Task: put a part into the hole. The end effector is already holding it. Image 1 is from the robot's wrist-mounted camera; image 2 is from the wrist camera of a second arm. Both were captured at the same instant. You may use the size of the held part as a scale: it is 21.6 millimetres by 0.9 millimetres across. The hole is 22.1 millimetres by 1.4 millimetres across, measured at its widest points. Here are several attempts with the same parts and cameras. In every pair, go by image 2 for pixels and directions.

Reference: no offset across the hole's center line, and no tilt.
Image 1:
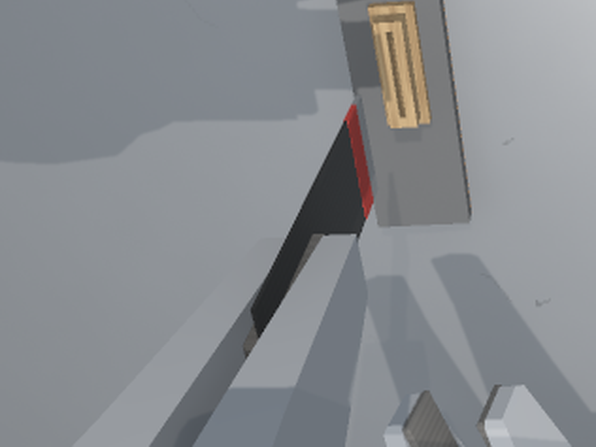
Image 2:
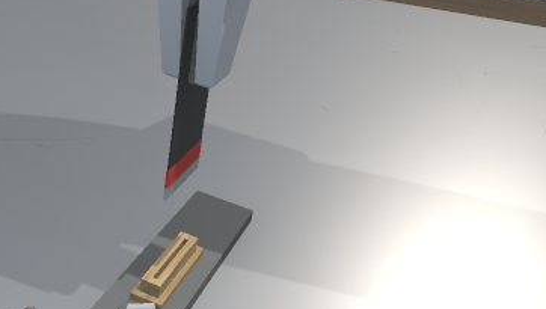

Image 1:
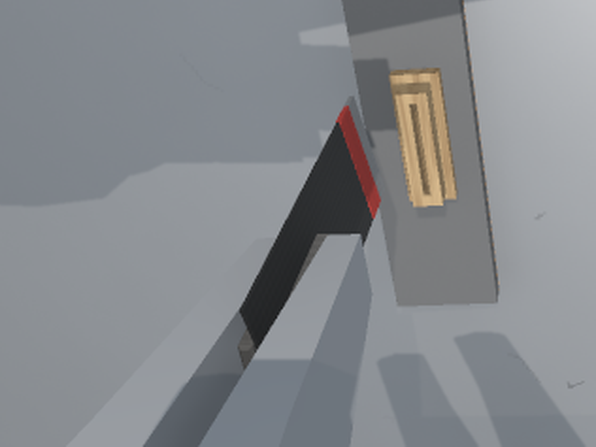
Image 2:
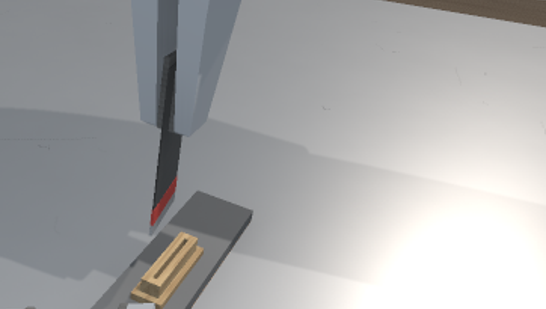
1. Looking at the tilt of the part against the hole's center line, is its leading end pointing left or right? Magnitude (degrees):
0°

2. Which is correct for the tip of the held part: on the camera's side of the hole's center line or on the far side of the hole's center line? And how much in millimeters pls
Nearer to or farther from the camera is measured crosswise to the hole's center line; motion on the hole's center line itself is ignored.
far side, 10.0 mm

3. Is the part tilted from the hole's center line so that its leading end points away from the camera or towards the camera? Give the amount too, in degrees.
0°

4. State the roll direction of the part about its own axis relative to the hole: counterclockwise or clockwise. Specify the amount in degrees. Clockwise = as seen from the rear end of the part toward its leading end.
counterclockwise, 8°

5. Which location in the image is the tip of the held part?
(162, 216)

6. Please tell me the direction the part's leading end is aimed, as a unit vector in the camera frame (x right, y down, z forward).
[-0.16, 0.88, 0.45]

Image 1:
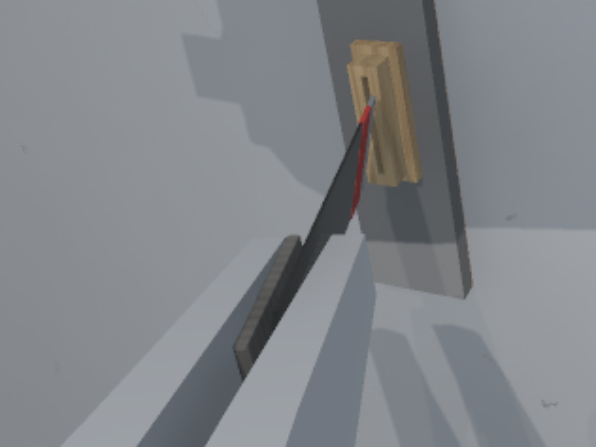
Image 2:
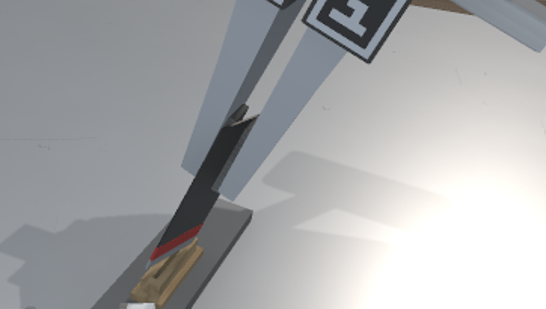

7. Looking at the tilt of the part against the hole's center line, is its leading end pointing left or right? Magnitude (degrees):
left, 16°

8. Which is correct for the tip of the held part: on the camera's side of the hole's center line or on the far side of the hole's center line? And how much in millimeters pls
camera's side, 1.9 mm

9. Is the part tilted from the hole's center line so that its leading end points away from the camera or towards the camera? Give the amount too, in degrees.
away, 7°

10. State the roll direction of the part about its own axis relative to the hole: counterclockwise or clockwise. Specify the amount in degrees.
clockwise, 16°

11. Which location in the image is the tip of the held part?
(169, 254)

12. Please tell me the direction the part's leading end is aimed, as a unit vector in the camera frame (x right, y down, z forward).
[-0.42, 0.75, 0.52]

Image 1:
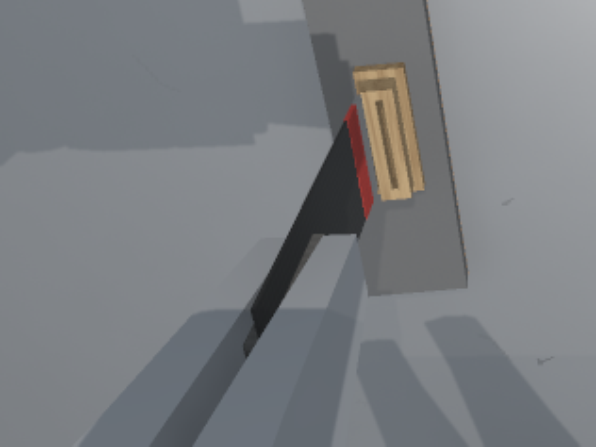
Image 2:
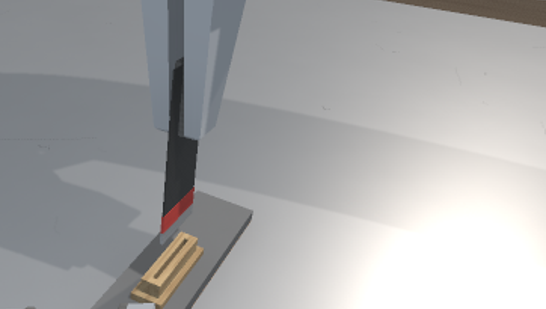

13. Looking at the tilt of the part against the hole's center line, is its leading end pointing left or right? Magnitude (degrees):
right, 2°

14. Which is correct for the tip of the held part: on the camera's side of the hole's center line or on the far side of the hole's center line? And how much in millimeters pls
far side, 6.3 mm

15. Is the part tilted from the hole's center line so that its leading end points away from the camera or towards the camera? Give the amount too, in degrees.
towards, 4°

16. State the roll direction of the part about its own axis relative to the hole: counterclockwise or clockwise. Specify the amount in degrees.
0°

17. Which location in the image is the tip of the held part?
(176, 227)

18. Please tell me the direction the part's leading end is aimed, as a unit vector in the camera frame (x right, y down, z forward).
[-0.11, 0.91, 0.39]

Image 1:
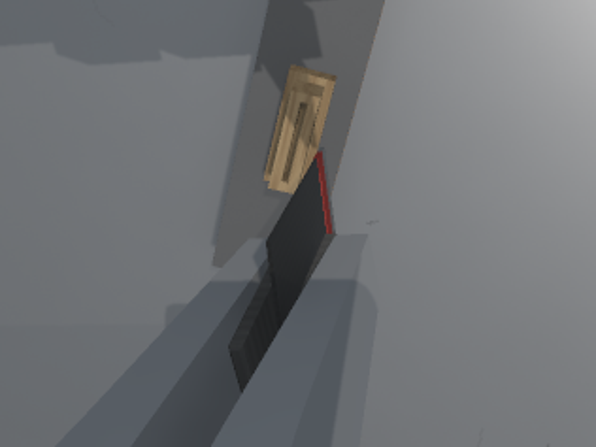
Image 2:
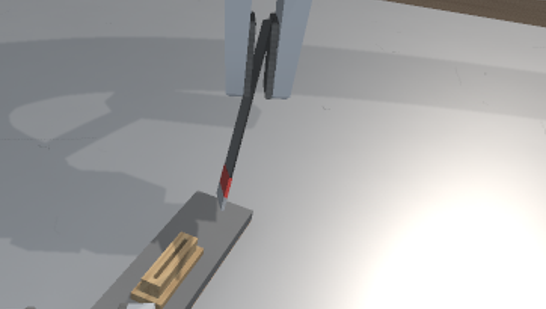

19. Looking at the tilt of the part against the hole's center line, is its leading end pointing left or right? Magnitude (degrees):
left, 6°

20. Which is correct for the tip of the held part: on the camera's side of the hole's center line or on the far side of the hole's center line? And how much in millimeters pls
far side, 1.3 mm

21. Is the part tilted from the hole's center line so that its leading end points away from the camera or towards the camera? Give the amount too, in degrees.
towards, 21°

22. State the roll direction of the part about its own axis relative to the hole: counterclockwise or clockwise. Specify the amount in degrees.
counterclockwise, 23°

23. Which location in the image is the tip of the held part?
(219, 201)

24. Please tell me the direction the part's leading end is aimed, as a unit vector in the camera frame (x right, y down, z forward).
[-0.26, 0.96, 0.10]

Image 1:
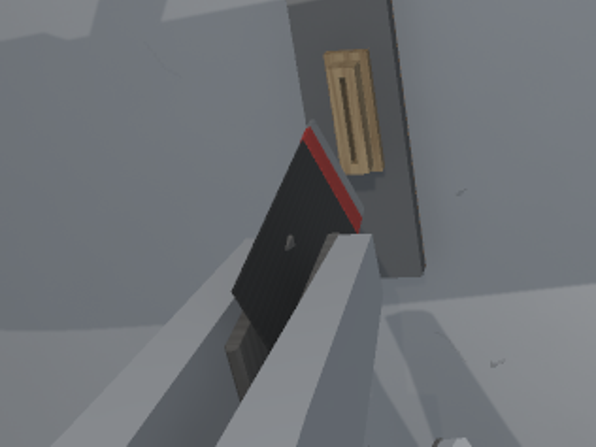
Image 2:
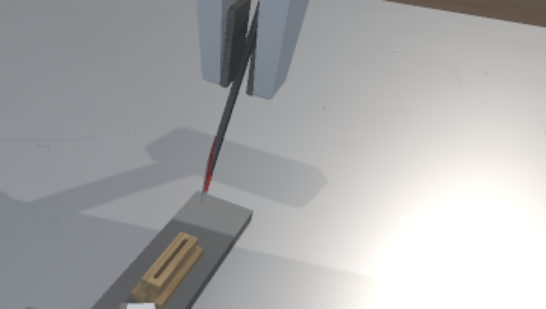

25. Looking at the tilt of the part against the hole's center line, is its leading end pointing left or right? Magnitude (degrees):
left, 7°

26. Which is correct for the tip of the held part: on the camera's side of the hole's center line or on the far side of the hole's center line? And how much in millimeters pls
far side, 1.0 mm

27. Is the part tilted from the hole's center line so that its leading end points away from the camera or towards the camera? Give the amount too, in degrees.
away, 2°

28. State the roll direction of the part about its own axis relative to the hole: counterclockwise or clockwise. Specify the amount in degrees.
counterclockwise, 20°

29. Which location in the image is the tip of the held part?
(205, 181)

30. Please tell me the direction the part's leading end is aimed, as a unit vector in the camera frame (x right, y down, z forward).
[-0.28, 0.83, 0.48]
